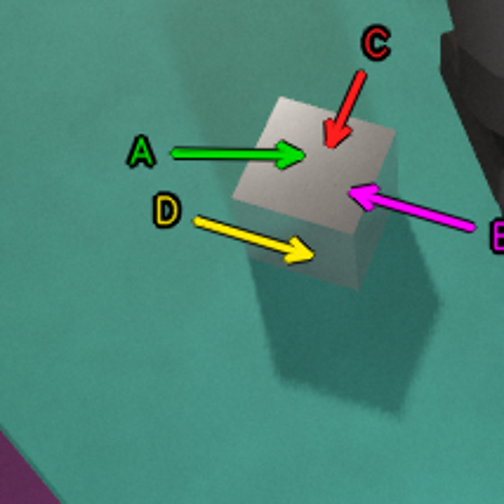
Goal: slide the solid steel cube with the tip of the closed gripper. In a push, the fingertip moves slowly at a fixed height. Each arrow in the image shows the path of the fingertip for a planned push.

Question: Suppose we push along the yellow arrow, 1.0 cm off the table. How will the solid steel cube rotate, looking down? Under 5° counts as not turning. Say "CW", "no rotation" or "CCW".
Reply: CCW
